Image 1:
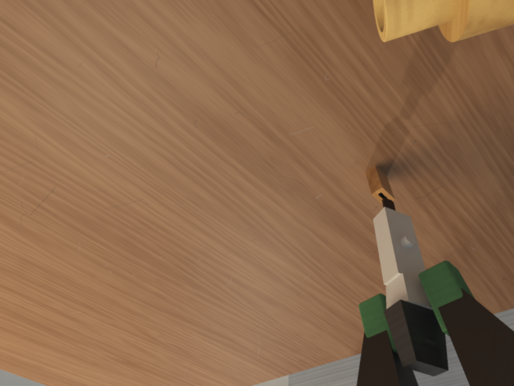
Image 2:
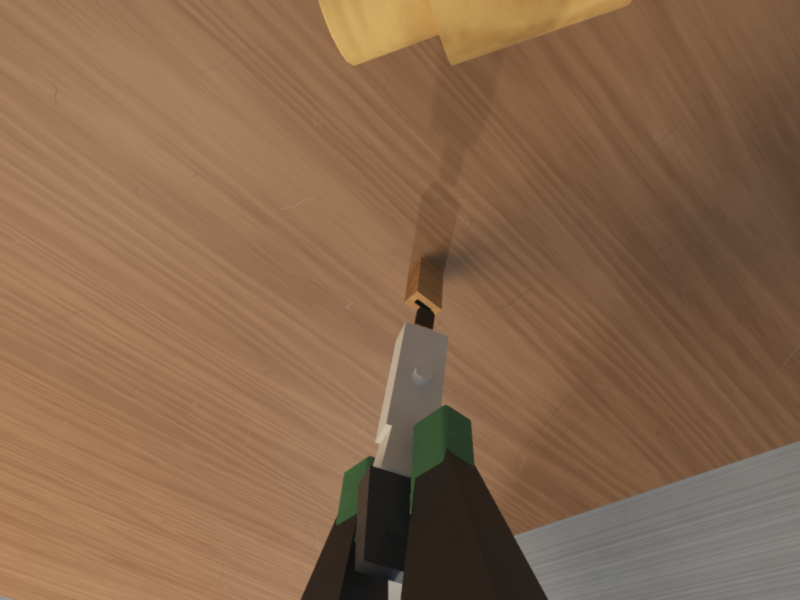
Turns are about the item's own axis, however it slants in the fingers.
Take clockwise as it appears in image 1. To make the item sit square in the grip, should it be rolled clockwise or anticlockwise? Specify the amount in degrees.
clockwise, 22°
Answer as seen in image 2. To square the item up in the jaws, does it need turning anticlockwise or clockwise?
clockwise
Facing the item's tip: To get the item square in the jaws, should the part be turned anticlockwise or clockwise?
anticlockwise
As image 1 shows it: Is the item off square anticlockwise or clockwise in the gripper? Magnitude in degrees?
anticlockwise, 22°
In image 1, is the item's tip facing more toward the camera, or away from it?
away
